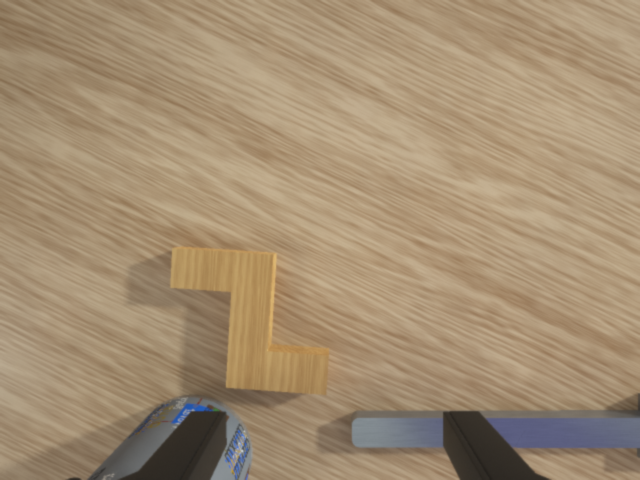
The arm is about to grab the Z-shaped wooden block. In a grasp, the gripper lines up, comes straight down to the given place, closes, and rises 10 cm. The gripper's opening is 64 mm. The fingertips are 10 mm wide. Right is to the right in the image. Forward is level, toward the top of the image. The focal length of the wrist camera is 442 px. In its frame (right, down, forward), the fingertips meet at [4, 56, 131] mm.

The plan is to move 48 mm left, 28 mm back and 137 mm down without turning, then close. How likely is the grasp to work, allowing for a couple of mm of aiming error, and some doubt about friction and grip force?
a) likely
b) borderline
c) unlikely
c
